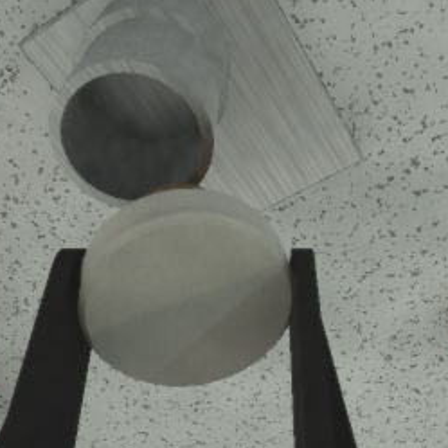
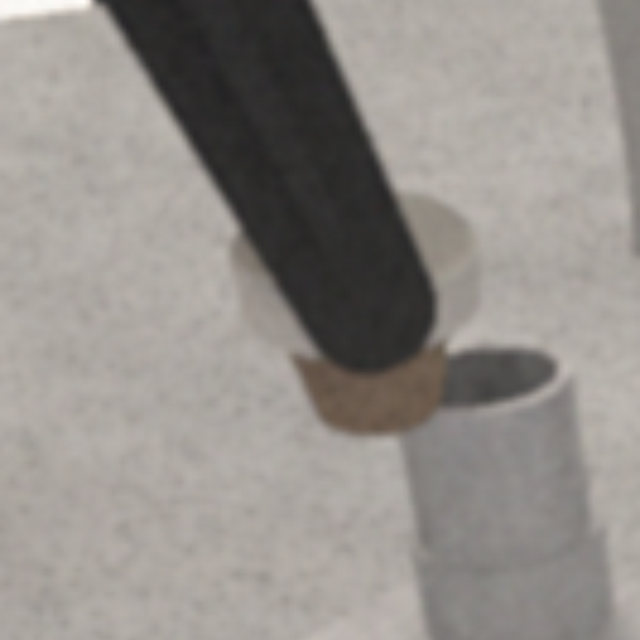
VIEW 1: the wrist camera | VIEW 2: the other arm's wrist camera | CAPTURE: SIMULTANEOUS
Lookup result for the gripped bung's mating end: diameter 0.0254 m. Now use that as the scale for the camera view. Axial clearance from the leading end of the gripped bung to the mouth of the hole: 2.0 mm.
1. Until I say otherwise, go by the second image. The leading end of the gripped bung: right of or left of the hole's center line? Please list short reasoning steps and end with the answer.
Leading end at x=377, y=402, hole at x=480, y=376
Gap along the axis ≈ 2.0 mm
Pushed straight in, it lands at x=380, y=414
Its miss has a component of 105.6 px left
Scale that way ≈ 6.26 px/mm
Offset = 105.6 / 6.26 = 16.9 mm
So: left
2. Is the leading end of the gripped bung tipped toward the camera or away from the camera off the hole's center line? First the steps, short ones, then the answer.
If it were straight, the gripped bung would be seen about 68° from end-on
It's seen about 59° from end-on
Its tail end leans 68 - 59 = 9° toward the camera, so its leading end points away from the camera
So: away
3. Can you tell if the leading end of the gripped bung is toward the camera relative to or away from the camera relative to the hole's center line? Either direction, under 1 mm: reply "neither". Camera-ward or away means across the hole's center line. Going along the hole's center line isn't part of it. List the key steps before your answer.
The second image: leading end at x=377, y=402, hole at x=480, y=376
The first image: leading end at x=178, y=227, hole at x=131, y=141
Let g be the gap along the axis, d the offset away from the second image's camera, and s the offset to the right in the second image
s ≈ -16.9 mm
In the second image it looks -1.8 mm out along the axis: 0.93 g + 0.36 d + 0.01 s = -1.8
In the first image it looks 14.2 mm across the axis (right is positive): -0.95 d - 0.3 s = 14.2
Solving: g = 2.0 mm, d = -9.6 mm
So: toward
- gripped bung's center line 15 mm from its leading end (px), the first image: x=184, y=269
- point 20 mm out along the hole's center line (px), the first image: x=111, y=196
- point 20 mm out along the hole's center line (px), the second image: x=459, y=254
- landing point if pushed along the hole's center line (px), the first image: x=179, y=221
